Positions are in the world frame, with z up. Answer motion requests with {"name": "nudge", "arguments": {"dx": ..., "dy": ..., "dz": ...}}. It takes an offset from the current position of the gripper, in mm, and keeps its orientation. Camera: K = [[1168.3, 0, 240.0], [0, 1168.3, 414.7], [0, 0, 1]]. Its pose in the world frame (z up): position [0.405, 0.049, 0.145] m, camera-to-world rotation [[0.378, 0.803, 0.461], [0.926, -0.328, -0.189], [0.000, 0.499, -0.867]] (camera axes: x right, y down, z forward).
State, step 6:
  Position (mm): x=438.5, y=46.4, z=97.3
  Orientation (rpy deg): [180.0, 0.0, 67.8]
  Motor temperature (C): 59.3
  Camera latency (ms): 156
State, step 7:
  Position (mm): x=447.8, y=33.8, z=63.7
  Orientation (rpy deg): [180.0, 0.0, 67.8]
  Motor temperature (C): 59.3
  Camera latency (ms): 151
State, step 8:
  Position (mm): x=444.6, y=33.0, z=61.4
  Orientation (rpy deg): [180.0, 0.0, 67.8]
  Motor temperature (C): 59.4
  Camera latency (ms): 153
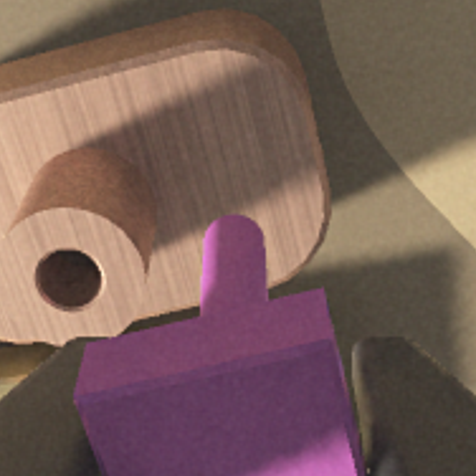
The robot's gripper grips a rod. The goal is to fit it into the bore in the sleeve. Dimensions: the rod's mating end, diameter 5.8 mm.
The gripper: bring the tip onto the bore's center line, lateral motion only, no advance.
{"name": "nudge", "arguments": {"dx": -1.5, "dy": -17.1, "dz": 0.0}}
